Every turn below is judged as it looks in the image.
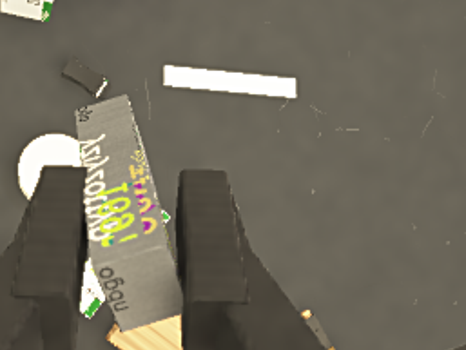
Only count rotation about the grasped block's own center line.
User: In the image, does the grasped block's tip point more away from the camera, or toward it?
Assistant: away

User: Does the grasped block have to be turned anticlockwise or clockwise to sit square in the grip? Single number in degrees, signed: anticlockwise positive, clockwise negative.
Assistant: -18

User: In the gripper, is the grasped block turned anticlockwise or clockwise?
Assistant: anticlockwise
